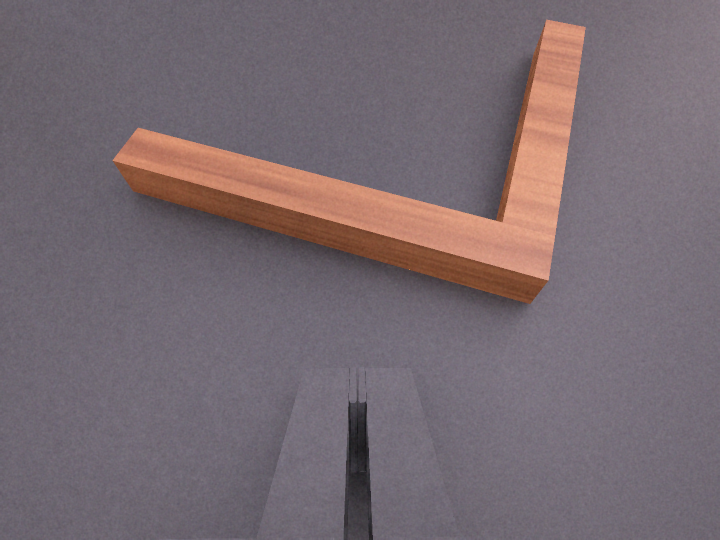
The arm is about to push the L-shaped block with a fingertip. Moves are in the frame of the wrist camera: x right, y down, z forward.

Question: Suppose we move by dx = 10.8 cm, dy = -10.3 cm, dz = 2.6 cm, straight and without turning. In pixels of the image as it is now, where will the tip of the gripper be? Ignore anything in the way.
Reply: (684, 63)

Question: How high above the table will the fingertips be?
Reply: 3.3 cm

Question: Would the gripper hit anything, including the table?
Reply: Yes.
